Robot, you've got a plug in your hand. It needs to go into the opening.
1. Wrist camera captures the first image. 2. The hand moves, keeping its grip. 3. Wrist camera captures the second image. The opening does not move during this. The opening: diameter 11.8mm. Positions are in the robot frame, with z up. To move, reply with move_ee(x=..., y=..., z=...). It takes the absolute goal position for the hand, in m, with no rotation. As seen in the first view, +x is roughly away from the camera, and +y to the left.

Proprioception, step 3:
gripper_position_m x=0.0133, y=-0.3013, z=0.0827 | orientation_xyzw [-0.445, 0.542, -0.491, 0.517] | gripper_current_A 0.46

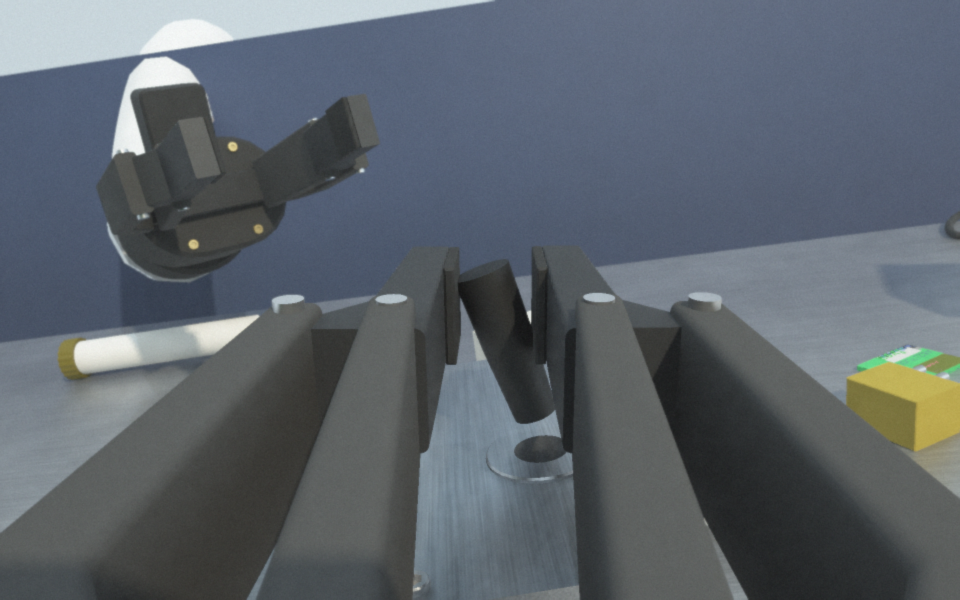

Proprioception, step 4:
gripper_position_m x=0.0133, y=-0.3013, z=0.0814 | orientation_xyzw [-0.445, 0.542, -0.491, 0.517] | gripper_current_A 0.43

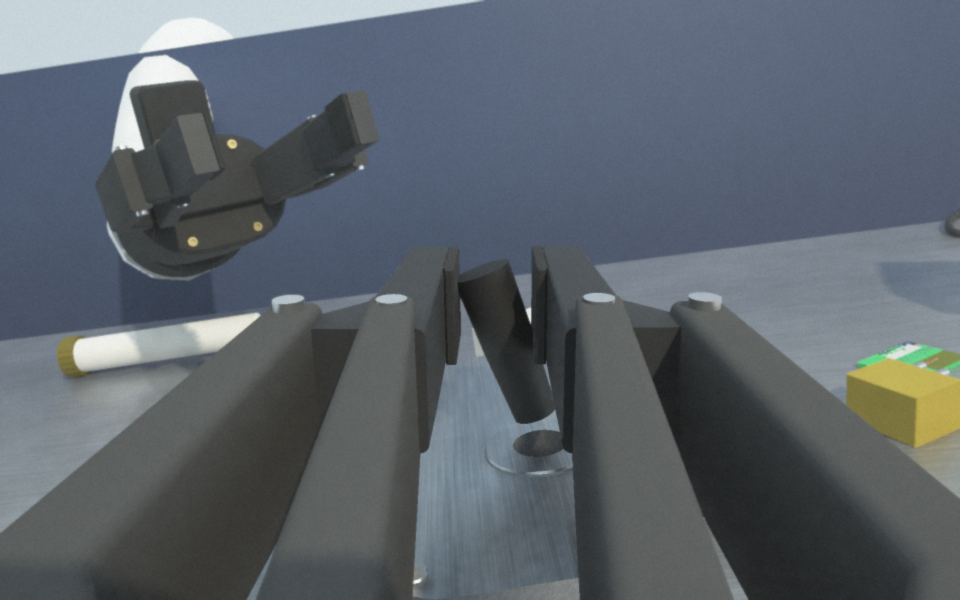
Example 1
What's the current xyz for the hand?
x=0.0133, y=-0.3013, z=0.0814
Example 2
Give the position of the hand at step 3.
x=0.0133, y=-0.3013, z=0.0827
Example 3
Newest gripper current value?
0.43 A
